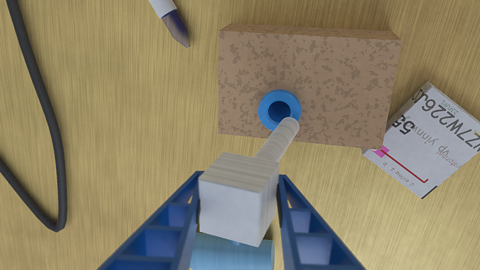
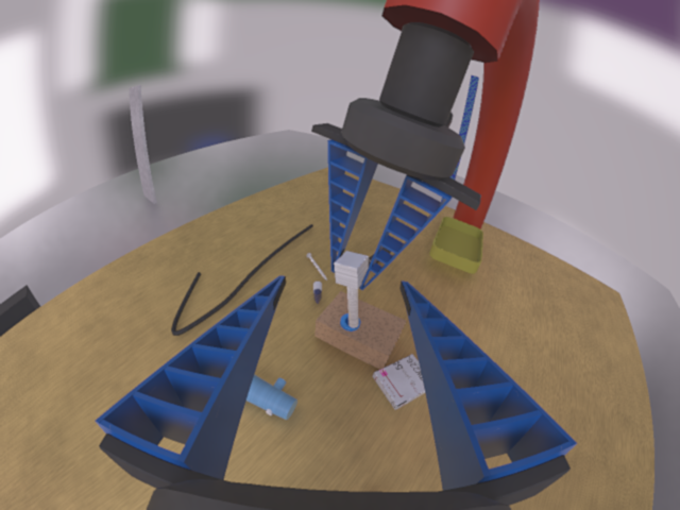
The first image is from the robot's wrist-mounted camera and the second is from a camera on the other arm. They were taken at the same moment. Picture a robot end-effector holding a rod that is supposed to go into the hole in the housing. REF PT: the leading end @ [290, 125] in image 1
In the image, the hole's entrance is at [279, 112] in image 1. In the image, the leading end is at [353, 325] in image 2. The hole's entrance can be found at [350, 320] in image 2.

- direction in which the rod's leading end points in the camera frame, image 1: [0.36, -0.38, 0.85]
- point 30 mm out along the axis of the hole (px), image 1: [272, 134]
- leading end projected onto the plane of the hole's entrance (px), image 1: [290, 123]
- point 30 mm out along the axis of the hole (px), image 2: [354, 302]
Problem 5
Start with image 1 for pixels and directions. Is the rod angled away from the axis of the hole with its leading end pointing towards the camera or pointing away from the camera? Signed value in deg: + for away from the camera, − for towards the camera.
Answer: -2.3
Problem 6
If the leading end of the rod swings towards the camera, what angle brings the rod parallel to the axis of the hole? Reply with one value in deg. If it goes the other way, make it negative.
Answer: -2.3
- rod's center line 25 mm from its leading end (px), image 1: [276, 144]
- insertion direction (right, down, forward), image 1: [0.20, -0.39, 0.90]
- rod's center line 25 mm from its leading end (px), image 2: [353, 308]
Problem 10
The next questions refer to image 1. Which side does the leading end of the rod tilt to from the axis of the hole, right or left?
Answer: right
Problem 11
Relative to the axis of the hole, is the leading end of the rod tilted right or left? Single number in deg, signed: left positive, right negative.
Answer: -9.7
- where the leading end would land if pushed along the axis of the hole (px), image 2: [353, 326]
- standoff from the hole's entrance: 2.6 mm
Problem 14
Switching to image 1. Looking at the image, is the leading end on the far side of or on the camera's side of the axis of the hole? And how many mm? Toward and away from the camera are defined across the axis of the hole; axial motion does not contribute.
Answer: far side, 4.5 mm
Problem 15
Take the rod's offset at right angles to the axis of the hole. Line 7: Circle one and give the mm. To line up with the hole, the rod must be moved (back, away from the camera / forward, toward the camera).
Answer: Forward, toward the camera, 4.5 mm
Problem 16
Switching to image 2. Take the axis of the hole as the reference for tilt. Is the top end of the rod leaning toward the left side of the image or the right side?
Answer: Left side
